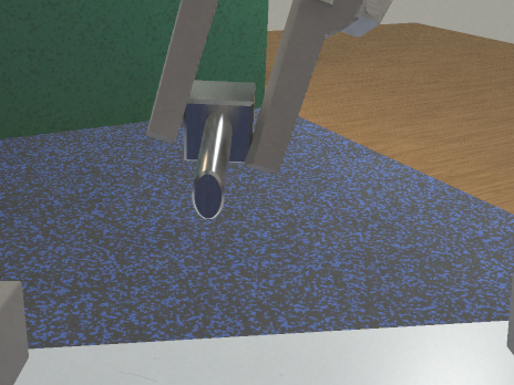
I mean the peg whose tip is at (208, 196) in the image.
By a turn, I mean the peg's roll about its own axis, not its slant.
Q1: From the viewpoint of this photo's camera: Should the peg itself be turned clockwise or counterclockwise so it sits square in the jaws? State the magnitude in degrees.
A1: Clockwise, 18°

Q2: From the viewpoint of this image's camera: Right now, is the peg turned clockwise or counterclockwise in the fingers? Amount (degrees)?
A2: Counterclockwise, 18°

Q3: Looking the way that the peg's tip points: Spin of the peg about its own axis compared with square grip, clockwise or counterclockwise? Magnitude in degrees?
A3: Clockwise, 18°

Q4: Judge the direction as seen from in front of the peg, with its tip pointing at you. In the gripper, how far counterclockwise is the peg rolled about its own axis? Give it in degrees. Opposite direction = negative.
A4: 18
